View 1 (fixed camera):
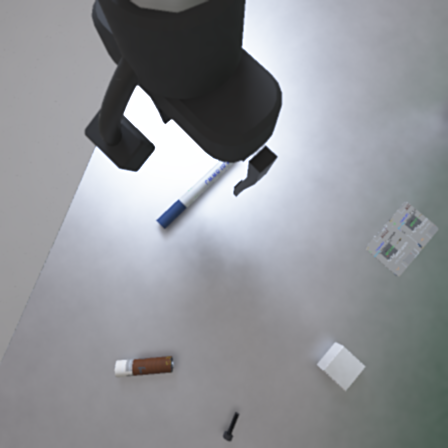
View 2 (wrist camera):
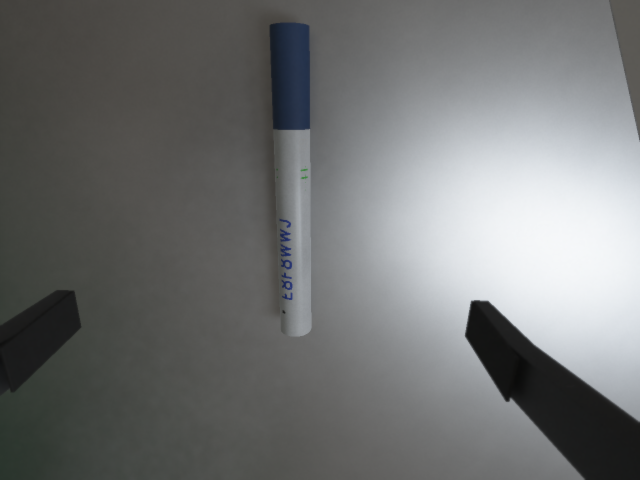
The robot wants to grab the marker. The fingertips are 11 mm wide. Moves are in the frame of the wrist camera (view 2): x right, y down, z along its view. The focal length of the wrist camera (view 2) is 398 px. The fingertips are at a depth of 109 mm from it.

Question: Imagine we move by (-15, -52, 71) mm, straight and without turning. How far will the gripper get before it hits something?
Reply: All the way

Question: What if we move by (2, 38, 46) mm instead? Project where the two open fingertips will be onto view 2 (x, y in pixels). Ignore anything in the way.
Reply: (156, 386) and (430, 392)
